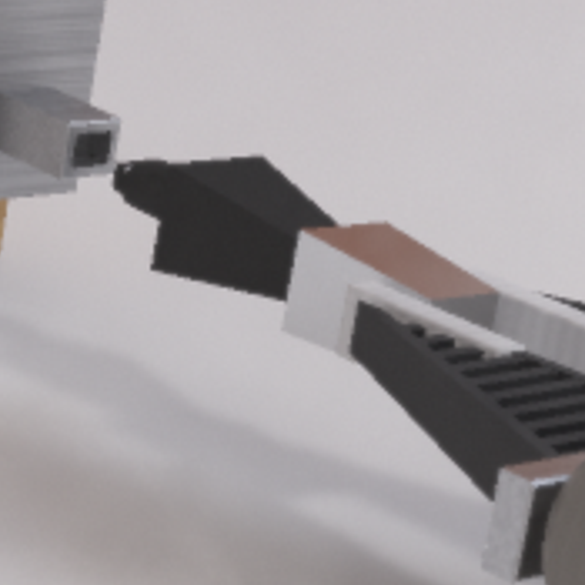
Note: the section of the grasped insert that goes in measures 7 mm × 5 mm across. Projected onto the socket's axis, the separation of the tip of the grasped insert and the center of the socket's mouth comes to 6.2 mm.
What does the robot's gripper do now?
Move the grasped insert 0.11 cm toward the top of the picture and 0.36 cm toward the viewer. Then guide it straight in.
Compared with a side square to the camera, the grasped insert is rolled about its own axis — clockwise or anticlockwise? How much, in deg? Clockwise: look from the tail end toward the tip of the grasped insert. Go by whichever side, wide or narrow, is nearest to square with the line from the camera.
anticlockwise, 24°
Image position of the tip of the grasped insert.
(127, 173)
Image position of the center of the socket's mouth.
(91, 149)
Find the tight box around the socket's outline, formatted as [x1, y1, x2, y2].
[70, 130, 113, 168]
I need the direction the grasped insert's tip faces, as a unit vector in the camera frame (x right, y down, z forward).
[-0.54, -0.36, 0.76]
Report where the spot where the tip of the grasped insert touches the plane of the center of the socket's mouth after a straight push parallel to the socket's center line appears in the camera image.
(103, 161)
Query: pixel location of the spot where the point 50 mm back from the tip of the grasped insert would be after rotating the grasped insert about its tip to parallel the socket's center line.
(335, 269)
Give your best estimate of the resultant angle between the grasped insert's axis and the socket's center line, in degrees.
1°
